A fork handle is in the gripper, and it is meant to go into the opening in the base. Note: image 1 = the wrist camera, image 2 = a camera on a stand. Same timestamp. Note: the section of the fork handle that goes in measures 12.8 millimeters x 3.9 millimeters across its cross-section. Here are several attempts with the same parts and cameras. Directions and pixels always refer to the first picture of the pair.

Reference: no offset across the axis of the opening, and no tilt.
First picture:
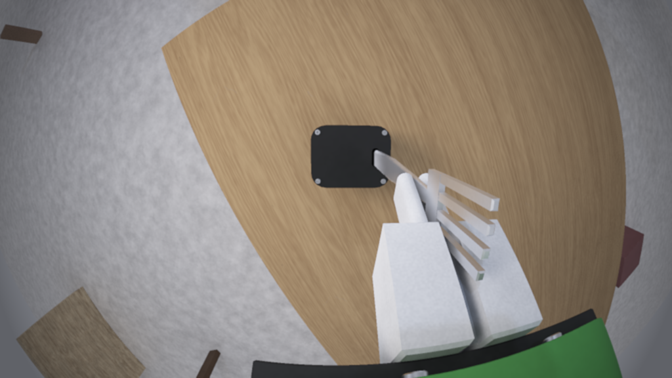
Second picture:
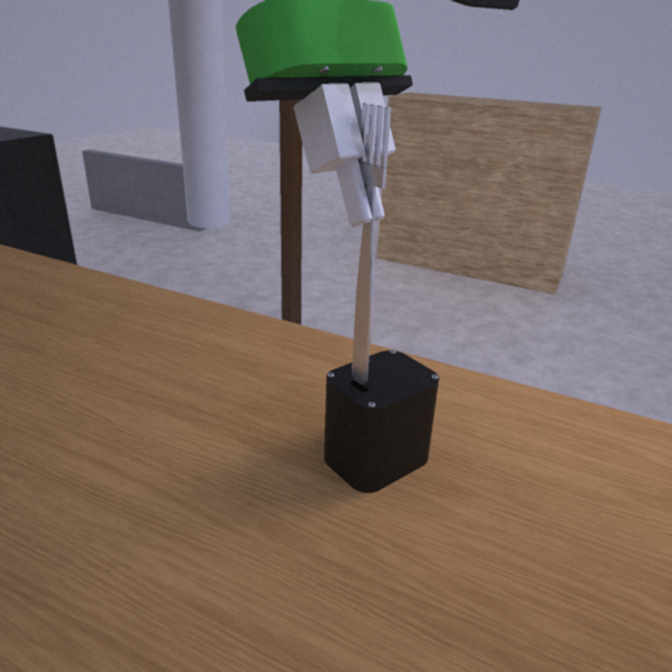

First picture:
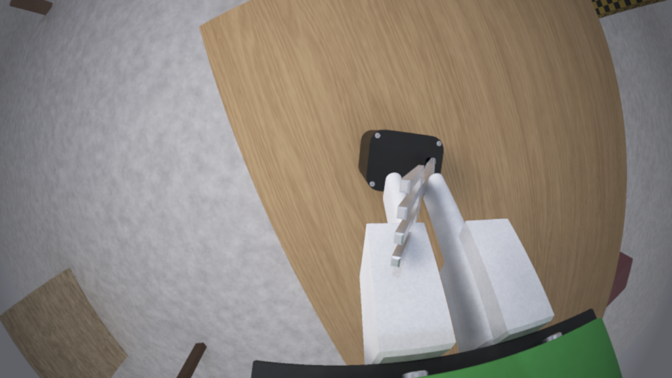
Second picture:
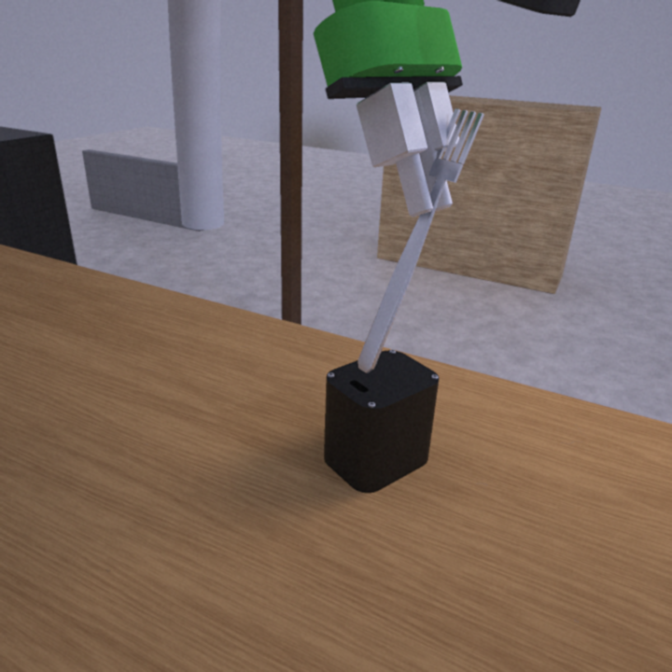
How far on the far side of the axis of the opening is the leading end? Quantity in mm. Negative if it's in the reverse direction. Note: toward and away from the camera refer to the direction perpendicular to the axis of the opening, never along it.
-1.4
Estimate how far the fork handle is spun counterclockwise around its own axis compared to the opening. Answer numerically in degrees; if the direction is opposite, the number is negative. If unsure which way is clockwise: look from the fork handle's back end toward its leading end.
3
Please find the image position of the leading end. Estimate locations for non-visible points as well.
(432, 165)

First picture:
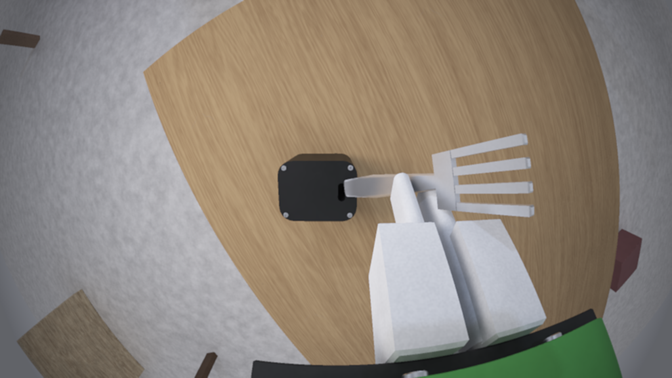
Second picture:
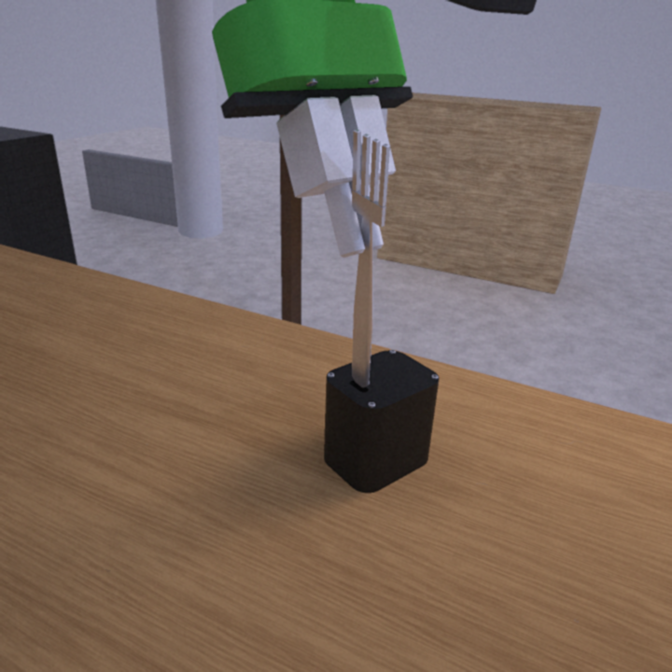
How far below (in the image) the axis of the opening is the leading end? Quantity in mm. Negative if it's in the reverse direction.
-4.5
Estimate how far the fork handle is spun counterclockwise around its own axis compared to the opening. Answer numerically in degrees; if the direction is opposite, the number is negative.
5
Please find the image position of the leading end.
(346, 188)

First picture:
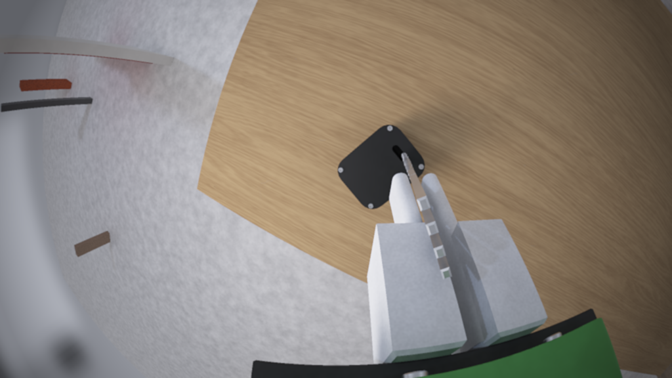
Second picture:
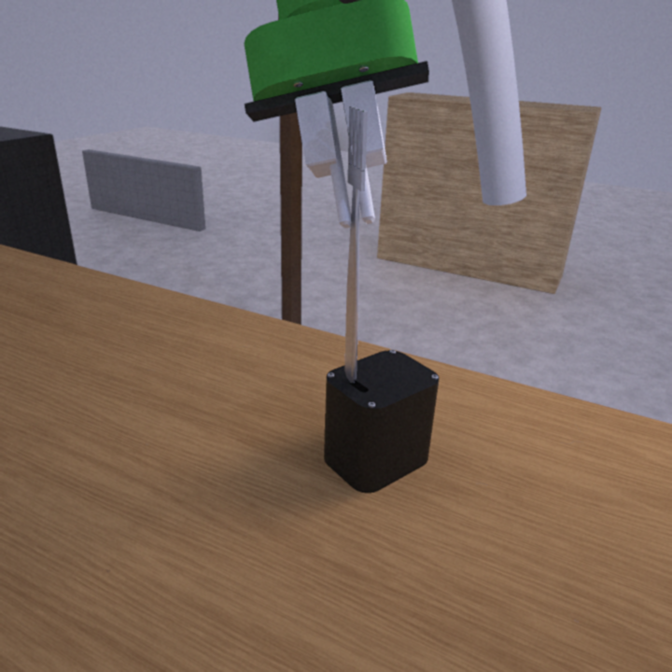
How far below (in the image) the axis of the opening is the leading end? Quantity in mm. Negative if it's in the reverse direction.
5.0
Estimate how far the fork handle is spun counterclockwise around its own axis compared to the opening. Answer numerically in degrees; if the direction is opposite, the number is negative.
-17
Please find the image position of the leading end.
(406, 160)

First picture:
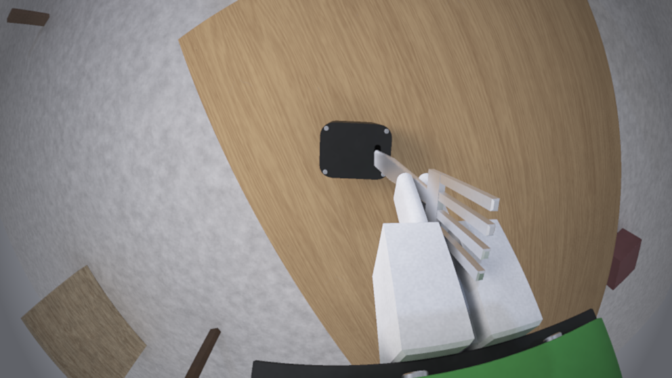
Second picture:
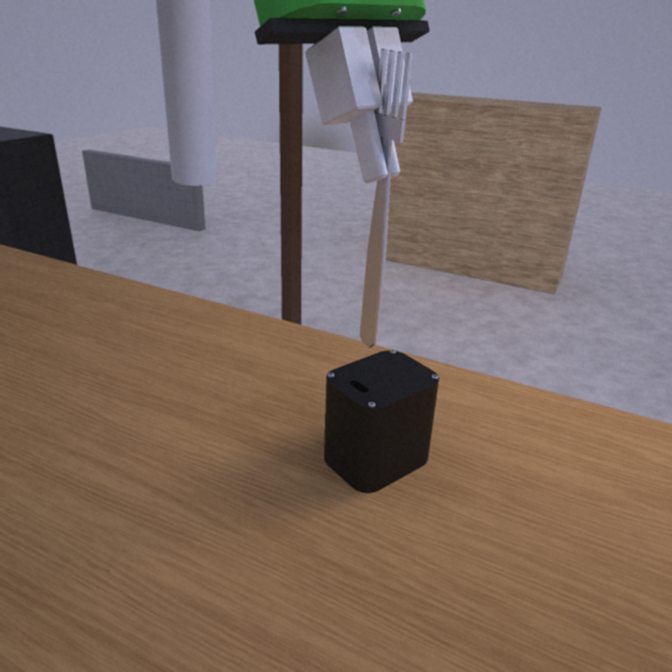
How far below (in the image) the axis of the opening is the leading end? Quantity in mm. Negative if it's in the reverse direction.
-0.1
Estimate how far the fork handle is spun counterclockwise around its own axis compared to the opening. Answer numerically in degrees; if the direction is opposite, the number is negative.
2
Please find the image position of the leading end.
(376, 158)
